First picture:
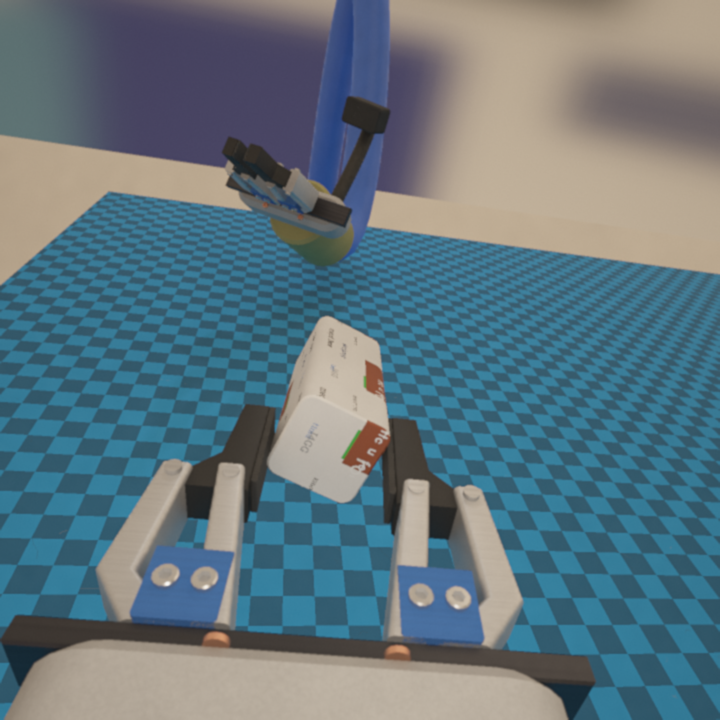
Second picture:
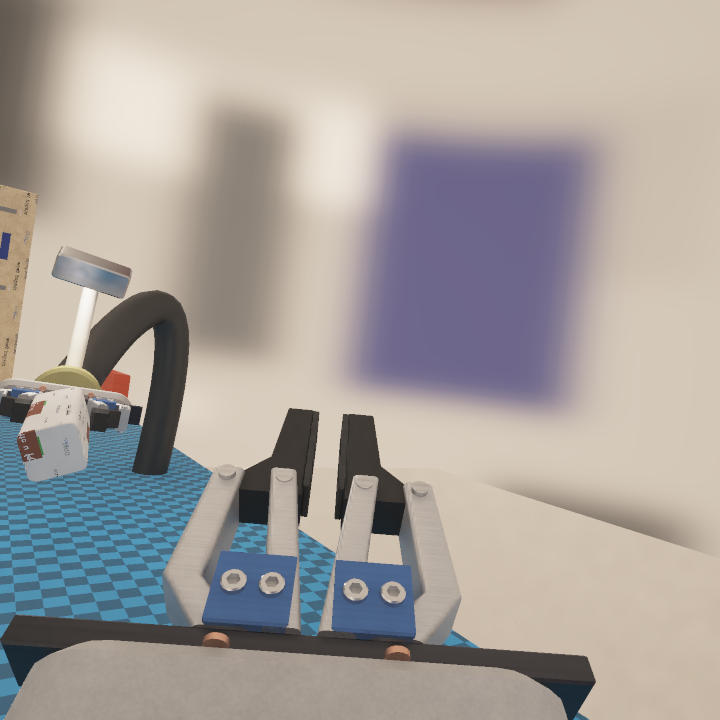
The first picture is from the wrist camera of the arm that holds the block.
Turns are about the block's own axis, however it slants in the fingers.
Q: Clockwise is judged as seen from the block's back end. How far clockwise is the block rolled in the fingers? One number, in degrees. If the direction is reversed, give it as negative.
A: 23
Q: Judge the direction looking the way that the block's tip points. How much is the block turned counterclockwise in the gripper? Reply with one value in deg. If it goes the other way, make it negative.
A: -23
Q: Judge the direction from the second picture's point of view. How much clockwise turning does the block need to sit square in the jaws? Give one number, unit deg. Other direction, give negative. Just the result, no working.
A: 23
